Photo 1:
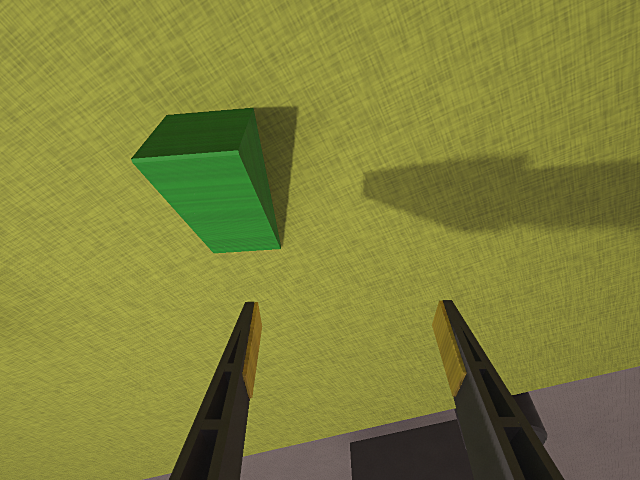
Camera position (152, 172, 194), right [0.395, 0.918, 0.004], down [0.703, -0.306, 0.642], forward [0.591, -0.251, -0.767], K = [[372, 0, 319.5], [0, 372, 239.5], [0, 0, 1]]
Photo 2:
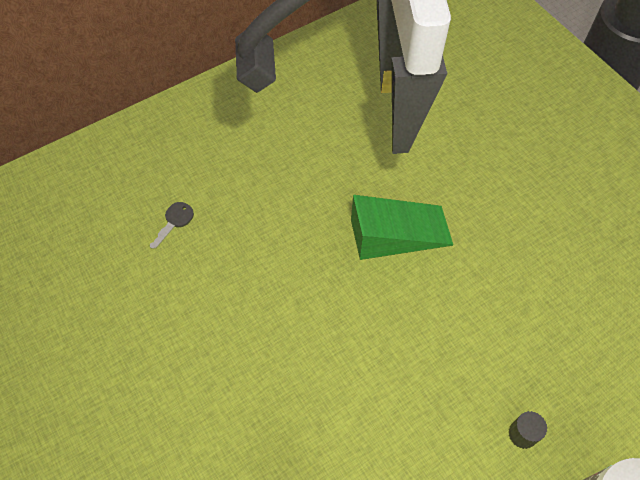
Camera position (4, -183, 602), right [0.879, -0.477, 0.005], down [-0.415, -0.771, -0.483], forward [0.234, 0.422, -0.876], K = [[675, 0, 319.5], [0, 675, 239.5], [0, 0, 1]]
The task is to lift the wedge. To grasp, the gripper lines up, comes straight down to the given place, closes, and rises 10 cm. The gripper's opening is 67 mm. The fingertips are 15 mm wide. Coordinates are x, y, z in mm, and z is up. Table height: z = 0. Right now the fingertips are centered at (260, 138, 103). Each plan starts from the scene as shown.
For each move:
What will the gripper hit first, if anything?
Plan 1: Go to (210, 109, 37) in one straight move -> The wedge
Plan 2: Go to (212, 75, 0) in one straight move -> The wedge
